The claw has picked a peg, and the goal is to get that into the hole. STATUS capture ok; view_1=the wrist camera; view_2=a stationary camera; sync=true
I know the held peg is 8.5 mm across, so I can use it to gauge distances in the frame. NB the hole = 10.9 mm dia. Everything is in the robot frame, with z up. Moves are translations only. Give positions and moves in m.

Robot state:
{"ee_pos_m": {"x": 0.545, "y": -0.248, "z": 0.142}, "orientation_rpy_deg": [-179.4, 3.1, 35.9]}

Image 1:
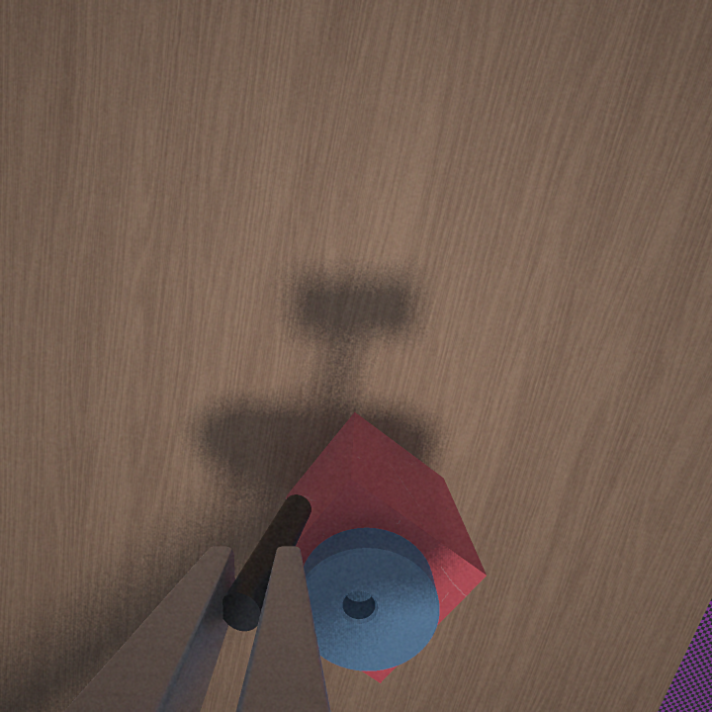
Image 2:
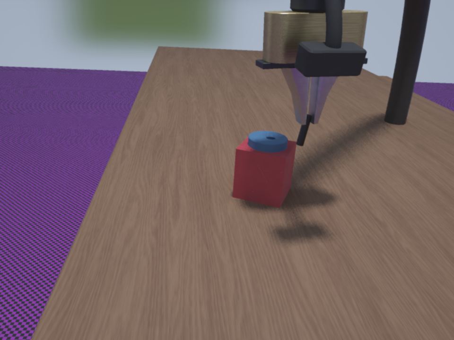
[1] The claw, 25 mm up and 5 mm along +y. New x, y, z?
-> {"x": 0.545, "y": -0.243, "z": 0.167}
